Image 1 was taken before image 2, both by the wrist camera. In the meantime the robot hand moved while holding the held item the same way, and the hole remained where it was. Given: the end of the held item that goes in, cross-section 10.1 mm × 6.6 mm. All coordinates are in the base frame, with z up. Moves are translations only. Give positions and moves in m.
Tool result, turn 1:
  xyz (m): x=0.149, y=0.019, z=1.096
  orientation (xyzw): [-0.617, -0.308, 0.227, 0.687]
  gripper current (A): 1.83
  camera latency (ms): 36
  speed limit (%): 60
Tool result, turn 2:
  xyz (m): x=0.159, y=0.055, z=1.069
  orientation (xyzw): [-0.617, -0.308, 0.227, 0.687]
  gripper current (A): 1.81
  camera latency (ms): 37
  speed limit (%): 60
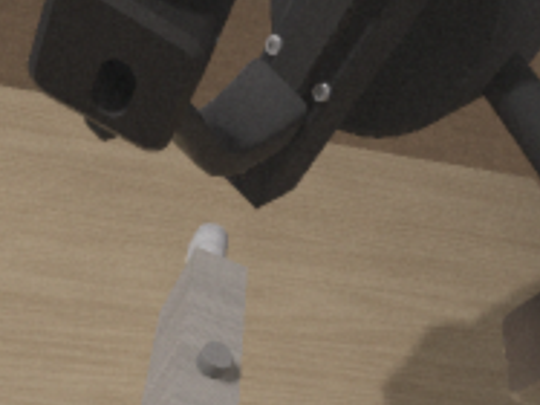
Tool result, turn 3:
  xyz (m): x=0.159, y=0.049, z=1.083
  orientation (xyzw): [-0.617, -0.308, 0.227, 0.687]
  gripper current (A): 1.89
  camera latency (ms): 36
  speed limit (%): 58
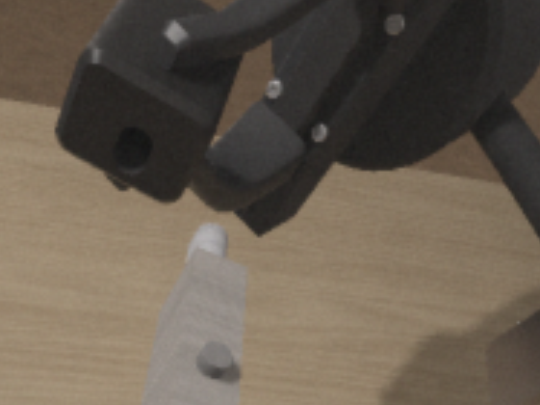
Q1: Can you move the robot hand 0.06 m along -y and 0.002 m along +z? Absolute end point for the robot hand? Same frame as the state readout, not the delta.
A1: x=0.159, y=-0.011, z=1.085
